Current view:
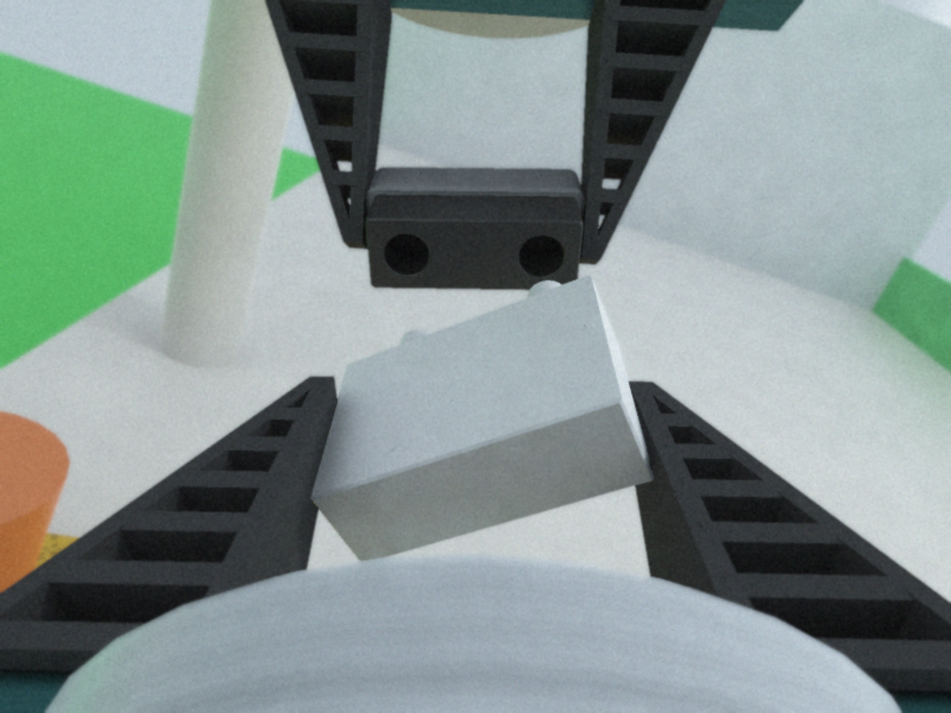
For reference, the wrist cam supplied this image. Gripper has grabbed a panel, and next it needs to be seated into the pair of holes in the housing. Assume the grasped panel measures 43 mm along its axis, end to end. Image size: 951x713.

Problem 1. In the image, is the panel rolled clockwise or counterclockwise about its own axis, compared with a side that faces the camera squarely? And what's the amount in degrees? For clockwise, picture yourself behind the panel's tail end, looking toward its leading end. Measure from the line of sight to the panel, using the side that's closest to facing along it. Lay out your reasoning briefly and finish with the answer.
Across its leading end, its midline runs from (402, 350) to (566, 290)
Square to the camera, that would run from (393, 320) to (570, 322)
So it's rolled about 24° counterclockwise
So: counterclockwise, 24°
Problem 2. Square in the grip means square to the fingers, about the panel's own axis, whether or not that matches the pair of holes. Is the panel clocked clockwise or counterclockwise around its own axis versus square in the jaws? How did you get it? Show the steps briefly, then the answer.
Across its leading end, its midline runs from (402, 350) to (566, 290)
Square in the fingers, that would run from (393, 319) to (570, 322)
So it's rolled about 24° counterclockwise
So: counterclockwise
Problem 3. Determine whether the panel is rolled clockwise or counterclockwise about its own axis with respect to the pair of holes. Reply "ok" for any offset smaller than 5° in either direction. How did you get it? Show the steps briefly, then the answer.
Across its leading end, its midline runs from (402, 350) to (566, 290)
Matched to the pair of holes, that would run from (393, 319) to (570, 322)
So it's rolled about 24° counterclockwise
So: counterclockwise
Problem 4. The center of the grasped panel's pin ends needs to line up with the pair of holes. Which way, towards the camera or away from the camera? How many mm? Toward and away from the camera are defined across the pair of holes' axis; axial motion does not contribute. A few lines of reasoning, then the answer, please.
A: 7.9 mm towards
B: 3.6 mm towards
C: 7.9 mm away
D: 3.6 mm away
Leading end at (481, 321), pair of holes at (473, 256)
Gap along the axis ≈ 10.4 mm
Pushed straight in, it lands at (482, 293)
Its miss has a component of 36.8 px away from the camera
Scale that way ≈ 4.64 px/mm
Offset = 36.8 / 4.64 = 7.9 mm
So: A
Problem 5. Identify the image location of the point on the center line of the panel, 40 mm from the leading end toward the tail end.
(479, 473)
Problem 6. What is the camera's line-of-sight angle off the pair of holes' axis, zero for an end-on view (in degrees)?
26°
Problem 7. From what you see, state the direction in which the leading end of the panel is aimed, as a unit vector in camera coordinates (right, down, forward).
[0.02, -0.57, 0.82]
